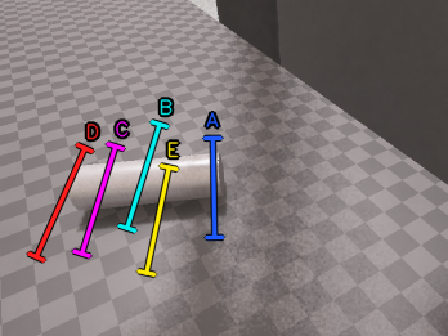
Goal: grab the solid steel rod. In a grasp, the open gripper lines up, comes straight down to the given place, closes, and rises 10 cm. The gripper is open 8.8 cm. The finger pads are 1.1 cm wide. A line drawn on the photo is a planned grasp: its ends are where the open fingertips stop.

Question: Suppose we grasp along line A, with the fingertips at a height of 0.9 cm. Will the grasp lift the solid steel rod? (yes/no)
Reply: yes
